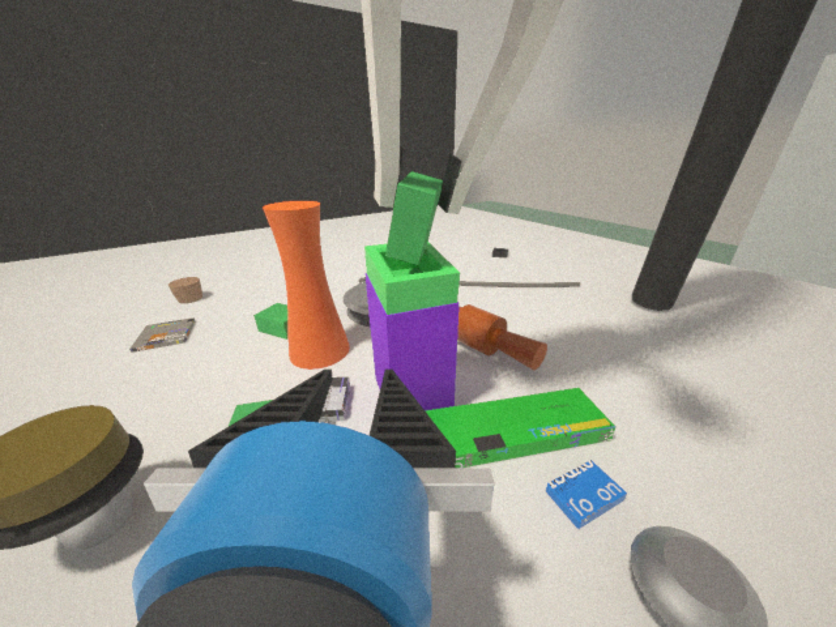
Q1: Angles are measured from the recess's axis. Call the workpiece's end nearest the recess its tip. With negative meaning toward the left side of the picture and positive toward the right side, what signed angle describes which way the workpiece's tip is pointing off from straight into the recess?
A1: -12°
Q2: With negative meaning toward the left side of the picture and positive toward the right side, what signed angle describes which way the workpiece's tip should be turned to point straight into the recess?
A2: +12°
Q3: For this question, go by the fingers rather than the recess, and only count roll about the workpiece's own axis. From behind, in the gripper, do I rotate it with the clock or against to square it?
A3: against
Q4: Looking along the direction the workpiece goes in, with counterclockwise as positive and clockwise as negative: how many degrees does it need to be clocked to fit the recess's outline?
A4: 30°
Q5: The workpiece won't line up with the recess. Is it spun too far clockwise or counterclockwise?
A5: It's spun 30° too far clockwise.
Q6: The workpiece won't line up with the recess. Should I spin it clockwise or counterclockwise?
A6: Spin it 30° counterclockwise.
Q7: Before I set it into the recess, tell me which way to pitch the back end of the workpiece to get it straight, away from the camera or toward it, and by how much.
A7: Away from the camera by 3°
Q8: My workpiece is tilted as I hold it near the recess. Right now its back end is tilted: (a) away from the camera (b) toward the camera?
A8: b
